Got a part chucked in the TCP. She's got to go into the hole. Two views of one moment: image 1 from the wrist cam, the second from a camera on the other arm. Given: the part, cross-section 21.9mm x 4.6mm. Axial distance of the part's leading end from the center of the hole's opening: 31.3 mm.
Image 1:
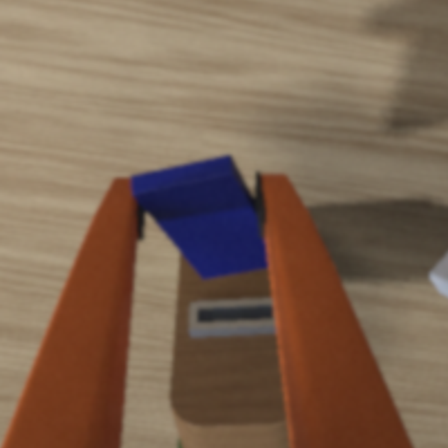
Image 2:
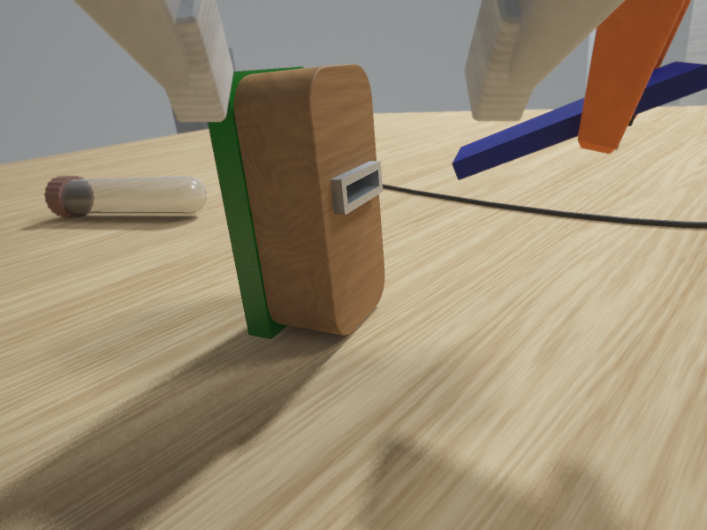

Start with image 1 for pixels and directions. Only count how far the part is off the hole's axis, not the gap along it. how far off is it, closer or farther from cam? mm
closer, 8.6 mm
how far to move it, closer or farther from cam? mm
farther, 8.6 mm
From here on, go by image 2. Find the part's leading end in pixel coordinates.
(459, 162)
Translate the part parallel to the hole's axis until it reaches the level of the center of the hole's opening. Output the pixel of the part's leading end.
(354, 163)
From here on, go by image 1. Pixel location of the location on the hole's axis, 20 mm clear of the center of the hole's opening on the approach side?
(228, 270)
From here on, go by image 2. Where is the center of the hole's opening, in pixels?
(363, 186)
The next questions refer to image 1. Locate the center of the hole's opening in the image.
(234, 313)
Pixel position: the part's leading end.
(242, 264)
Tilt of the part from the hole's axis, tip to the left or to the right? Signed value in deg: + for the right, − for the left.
11
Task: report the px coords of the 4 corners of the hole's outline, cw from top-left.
(197, 308), (272, 304), (273, 319), (197, 322)
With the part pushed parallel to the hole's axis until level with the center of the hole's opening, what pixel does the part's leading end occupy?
(251, 334)
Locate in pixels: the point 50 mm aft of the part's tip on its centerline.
(186, 182)
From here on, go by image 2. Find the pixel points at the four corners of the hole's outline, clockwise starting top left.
(346, 186), (378, 169), (379, 186), (348, 204)
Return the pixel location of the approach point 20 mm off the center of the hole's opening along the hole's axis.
(425, 187)
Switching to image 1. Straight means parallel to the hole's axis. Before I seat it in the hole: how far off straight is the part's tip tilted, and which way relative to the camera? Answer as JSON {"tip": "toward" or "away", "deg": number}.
{"tip": "away", "deg": 19}
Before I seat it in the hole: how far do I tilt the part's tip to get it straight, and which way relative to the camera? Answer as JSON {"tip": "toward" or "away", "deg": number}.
{"tip": "toward", "deg": 19}
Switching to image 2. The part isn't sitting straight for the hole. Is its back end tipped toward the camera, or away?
Away
